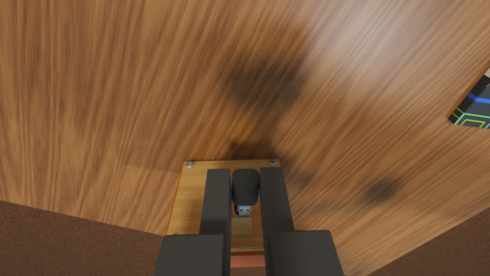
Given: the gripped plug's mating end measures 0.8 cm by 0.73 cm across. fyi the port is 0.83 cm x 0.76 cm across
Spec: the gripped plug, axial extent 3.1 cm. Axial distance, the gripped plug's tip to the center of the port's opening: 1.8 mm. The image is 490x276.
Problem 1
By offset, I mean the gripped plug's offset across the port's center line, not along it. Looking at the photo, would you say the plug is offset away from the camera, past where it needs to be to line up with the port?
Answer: No
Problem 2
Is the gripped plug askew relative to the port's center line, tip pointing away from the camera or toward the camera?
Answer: away
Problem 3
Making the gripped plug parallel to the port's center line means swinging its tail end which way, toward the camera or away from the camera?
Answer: away
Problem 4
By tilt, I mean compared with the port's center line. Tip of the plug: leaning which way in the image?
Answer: Left
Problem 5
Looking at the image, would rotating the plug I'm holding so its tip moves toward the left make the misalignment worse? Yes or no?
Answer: Yes
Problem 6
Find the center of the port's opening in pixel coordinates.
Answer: (241, 209)
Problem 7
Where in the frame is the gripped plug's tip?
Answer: (244, 209)
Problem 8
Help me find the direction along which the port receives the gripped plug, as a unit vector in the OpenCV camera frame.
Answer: [0.02, 0.78, 0.63]
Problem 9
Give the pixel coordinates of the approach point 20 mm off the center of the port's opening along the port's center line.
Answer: (240, 186)
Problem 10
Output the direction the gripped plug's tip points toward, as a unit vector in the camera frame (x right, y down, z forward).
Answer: [-0.03, 0.71, 0.70]
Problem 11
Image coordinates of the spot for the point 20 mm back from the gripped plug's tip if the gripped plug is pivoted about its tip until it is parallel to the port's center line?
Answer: (243, 186)
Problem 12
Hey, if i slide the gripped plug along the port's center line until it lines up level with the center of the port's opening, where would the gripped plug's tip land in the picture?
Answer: (244, 211)
